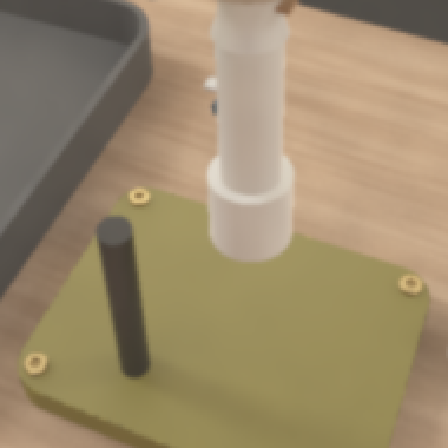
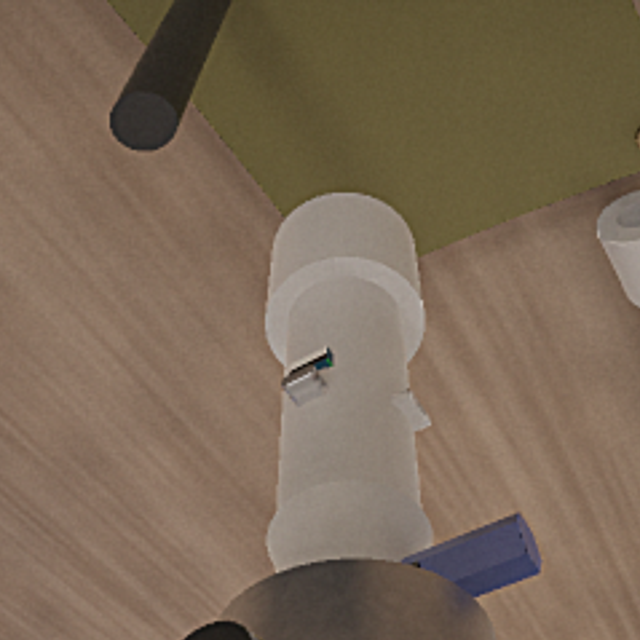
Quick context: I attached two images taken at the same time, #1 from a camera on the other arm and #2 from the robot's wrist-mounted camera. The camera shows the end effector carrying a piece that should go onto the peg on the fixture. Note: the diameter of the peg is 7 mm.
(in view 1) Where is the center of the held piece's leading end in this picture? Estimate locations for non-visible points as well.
(251, 232)
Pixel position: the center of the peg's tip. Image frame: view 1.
(114, 230)
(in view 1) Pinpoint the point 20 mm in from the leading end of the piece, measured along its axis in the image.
(250, 151)
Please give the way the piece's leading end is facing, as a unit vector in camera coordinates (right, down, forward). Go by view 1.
[0.03, 0.77, 0.64]
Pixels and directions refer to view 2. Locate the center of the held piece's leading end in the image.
(343, 253)
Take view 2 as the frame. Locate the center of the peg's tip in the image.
(143, 122)
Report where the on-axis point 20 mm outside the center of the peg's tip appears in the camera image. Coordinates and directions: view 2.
(98, 222)
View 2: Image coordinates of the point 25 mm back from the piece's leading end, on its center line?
(346, 386)
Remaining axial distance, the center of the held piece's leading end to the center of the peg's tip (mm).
0.8 mm
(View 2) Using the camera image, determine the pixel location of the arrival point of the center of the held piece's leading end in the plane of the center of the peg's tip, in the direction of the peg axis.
(344, 249)
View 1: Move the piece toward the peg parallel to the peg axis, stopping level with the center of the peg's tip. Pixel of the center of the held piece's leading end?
(250, 234)
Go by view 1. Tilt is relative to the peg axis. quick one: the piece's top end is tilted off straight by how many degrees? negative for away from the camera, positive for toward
-6°
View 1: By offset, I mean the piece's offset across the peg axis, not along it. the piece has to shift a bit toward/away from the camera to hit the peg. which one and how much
away, 3.4 mm
